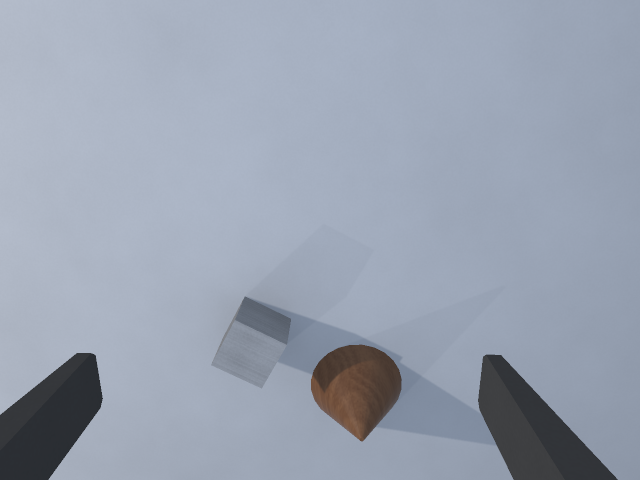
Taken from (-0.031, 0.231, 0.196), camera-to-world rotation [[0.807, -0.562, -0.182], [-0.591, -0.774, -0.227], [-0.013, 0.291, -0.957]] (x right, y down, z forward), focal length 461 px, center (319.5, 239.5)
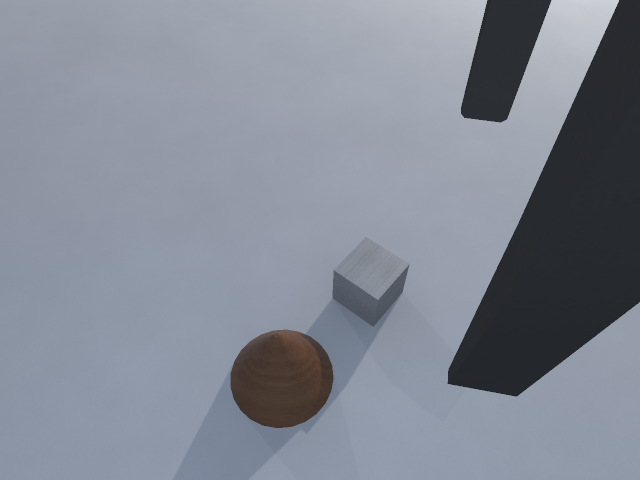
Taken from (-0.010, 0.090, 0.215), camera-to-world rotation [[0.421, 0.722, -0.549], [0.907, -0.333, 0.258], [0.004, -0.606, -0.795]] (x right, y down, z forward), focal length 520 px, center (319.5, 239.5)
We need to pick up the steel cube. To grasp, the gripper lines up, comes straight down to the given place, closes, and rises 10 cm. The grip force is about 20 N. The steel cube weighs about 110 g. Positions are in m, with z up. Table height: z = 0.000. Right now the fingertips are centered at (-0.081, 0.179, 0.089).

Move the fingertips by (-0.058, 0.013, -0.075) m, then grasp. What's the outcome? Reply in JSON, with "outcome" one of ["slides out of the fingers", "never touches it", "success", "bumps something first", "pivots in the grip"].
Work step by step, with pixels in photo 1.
Open fingertips: (63, 324) and (294, 325)
Their height above the table: 0.014 m
Way in: clear.
The fingers overlap it by 0.010 m from their tips.
Width at the pads: 0.024 m
Once gripped, the pads press on it head-on.
Weight: about 110 g
Center of mass: (253, 340), 0.008 m horizontally from the middle of where it's gripped
The pads can hold that.
Answer: {"outcome": "success"}
